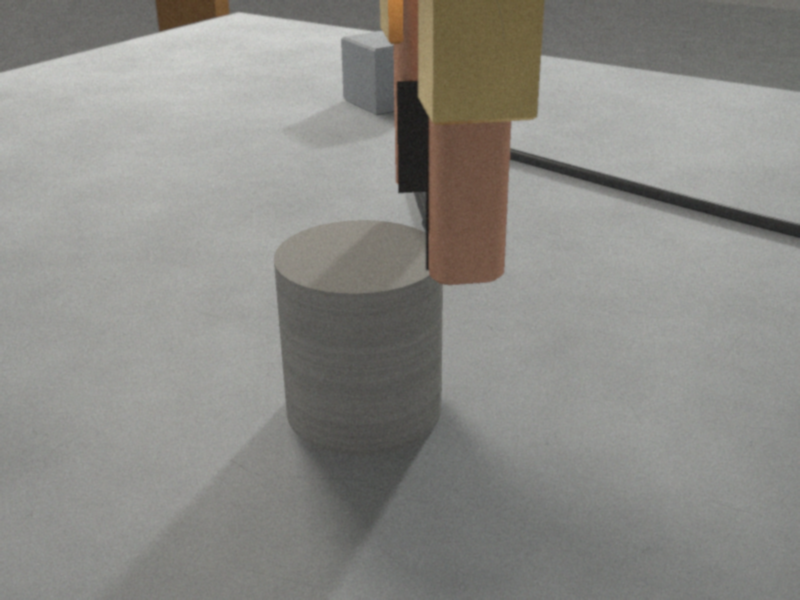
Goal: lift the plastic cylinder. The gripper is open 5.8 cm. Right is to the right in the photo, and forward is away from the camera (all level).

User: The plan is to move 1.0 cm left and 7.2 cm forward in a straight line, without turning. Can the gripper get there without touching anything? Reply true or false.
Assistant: true
